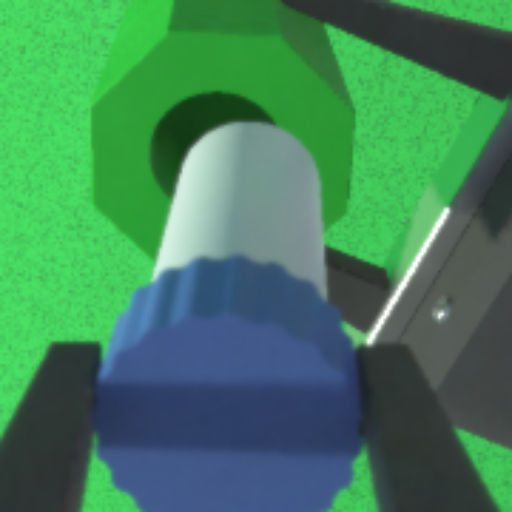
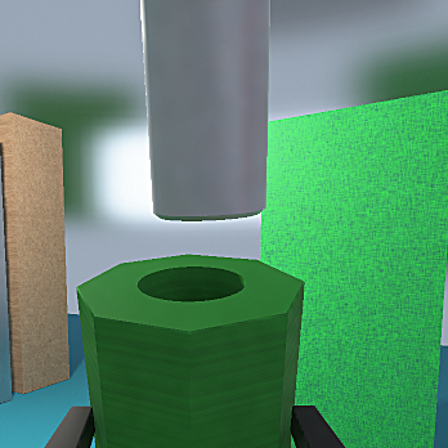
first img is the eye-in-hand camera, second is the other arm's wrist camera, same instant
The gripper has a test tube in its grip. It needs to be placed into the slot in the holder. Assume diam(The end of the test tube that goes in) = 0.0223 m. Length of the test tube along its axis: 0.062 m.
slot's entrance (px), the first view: [216, 155]
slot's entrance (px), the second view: [191, 282]
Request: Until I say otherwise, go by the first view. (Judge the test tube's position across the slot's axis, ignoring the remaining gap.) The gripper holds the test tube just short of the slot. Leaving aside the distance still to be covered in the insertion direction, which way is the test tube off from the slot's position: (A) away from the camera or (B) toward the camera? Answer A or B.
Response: B
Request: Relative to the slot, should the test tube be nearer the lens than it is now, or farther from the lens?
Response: Farther
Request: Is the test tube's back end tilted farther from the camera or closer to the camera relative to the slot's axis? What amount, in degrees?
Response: closer, 1°
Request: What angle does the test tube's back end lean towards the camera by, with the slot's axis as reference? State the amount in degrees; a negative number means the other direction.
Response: 1
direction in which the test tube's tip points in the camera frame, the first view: [0.12, -0.34, 0.93]
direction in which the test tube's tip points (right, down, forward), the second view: [0.06, 0.95, 0.31]
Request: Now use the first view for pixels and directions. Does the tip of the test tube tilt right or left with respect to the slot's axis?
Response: right
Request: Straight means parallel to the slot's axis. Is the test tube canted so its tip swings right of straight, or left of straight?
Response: Right
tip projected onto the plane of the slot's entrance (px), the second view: [208, 288]
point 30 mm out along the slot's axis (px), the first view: [214, 234]
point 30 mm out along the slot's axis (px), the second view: [188, 137]
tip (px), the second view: [208, 214]
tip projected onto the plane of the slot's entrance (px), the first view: [247, 147]
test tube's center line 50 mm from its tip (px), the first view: [231, 363]
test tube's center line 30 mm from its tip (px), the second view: [205, 43]
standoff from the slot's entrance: 15.7 mm
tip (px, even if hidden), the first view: [249, 184]
